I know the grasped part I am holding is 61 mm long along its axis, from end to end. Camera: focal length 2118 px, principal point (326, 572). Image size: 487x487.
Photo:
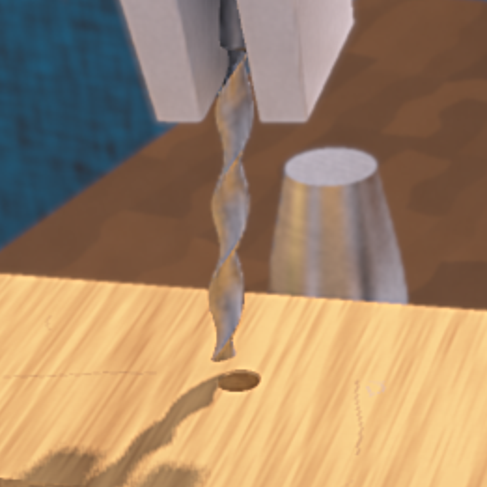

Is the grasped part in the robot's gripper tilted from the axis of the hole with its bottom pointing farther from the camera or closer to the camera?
Closer

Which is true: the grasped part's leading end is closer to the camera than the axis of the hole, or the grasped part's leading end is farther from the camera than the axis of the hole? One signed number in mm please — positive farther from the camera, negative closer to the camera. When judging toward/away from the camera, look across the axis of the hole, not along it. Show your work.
Bottom at (223, 356), hole at (238, 380)
Gap along the axis ≈ 2.1 mm
Pushed straight in, it lands at (224, 373)
Its miss has a component of 8.3 px farther from the camera
Scale that way ≈ 4.46 px/mm
Offset = 8.3 / 4.46 = 1.9 mm
Answer: +1.9

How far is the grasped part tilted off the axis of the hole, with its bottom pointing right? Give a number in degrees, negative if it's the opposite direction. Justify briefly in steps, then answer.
Bottom at (223, 356)
30 mm back along its center line: (236, 81)
If it were straight, that would be at (201, 94)
The difference has a component of 35.3 px right
At about 9.83 px/mm, that's 35.3 / 9.83 = 3.6 mm
Its top leans asin(3.6 / 30) = 7° that way, so its bottom points left
Answer: -7

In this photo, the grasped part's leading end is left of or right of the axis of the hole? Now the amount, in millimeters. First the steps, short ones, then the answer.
Bottom at (223, 356), hole at (238, 380)
Gap along the axis ≈ 2.1 mm
Pushed straight in, it lands at (224, 373)
Its miss has a component of 13.1 px left
Scale that way ≈ 9.18 px/mm
Offset = 13.1 / 9.18 = 1.4 mm
Answer: 1.4 mm left
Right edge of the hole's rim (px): (259, 379)
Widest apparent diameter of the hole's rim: 41 px
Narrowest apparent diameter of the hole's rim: 20 px
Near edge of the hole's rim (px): (239, 390)
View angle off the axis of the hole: 61°
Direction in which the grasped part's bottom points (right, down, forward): [-0.06, 0.90, 0.43]
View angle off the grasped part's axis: 70°
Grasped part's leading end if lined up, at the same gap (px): (237, 364)
